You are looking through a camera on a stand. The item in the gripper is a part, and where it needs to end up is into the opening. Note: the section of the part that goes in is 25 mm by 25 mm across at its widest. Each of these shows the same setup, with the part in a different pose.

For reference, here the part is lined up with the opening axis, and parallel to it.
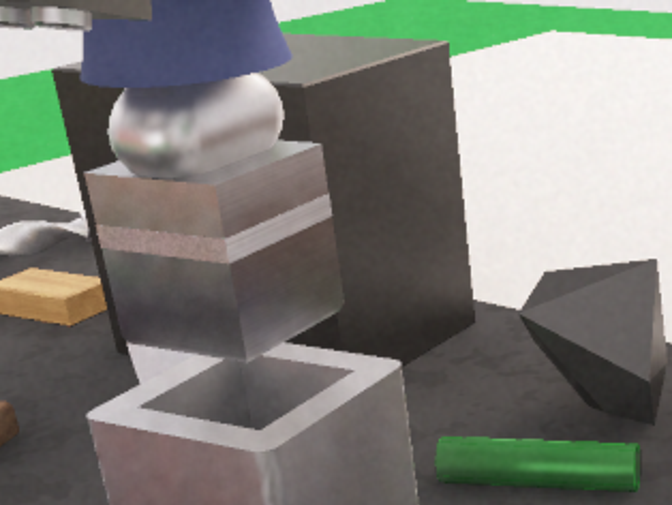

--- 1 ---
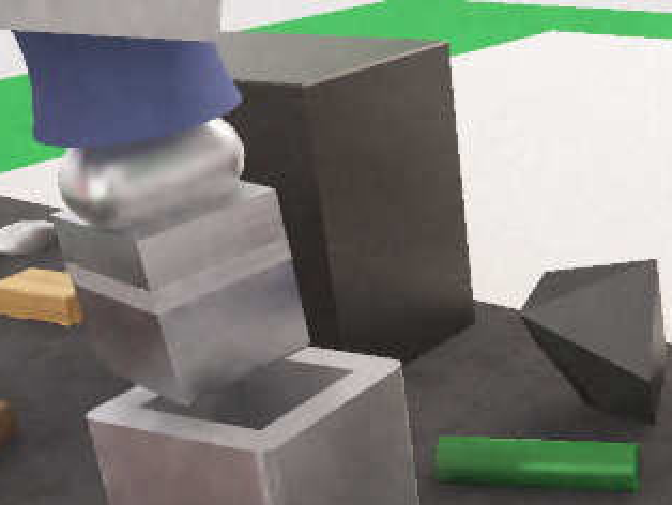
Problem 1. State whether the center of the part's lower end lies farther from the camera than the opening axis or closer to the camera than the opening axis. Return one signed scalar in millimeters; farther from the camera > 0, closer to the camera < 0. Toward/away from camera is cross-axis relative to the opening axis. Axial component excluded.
+5.3
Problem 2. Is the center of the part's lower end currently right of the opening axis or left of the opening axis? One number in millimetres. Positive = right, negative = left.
-5.8
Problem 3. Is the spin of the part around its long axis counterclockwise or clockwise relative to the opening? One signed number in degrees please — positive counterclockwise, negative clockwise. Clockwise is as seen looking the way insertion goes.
-15.6
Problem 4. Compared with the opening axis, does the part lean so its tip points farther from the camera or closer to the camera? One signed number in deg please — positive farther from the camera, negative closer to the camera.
+2.6
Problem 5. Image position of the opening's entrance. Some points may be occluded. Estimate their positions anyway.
(248, 388)
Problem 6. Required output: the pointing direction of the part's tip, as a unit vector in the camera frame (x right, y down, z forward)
[0.10, 0.85, 0.52]

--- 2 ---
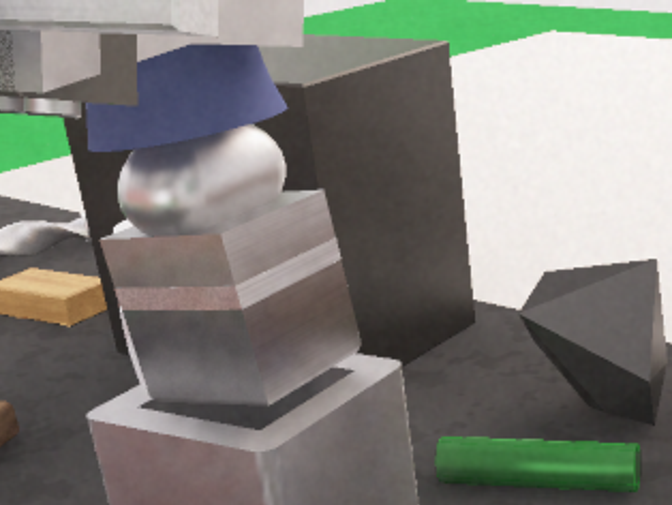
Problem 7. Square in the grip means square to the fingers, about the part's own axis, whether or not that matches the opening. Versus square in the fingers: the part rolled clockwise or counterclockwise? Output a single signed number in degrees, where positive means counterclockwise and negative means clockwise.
0.0
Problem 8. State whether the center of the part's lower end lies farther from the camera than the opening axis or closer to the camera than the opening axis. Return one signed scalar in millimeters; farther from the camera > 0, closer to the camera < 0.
+0.5
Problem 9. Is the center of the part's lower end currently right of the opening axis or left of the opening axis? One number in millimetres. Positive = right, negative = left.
+2.1
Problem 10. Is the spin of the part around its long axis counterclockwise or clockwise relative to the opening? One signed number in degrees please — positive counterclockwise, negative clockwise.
0.0
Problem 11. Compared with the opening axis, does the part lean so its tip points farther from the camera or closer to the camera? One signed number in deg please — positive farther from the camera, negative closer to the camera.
-5.0
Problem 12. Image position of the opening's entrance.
(248, 388)
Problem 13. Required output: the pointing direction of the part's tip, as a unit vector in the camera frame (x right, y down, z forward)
[0.16, 0.90, 0.41]

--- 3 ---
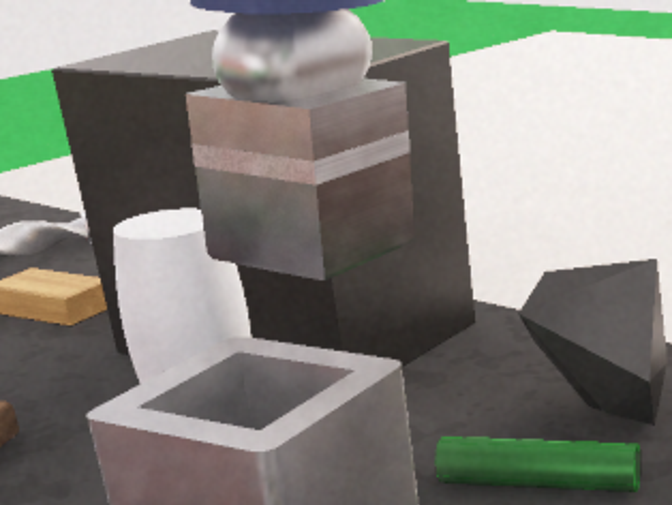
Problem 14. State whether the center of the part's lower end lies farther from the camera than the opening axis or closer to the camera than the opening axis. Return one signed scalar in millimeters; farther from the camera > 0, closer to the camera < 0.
+16.3
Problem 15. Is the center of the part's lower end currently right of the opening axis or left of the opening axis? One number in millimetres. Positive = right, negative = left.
+14.4
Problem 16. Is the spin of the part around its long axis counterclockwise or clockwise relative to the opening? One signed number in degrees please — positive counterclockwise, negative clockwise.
-2.1
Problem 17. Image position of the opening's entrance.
(248, 388)
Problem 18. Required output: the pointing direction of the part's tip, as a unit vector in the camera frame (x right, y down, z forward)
[0.00, 0.89, 0.46]
